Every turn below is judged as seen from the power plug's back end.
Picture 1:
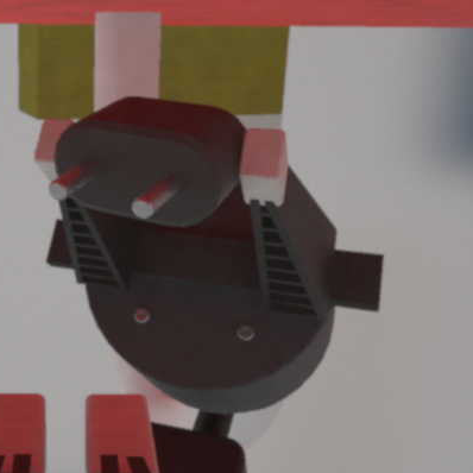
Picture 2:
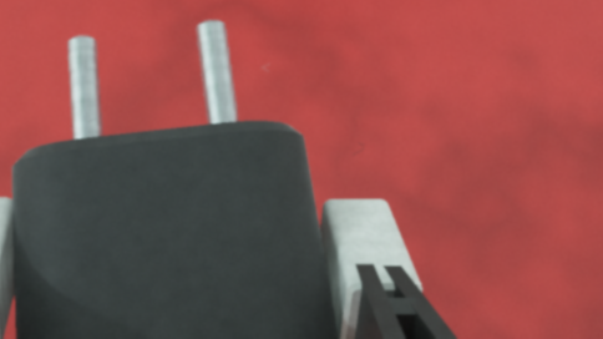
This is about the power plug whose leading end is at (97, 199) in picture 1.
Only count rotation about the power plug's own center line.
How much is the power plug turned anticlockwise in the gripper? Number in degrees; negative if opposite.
4
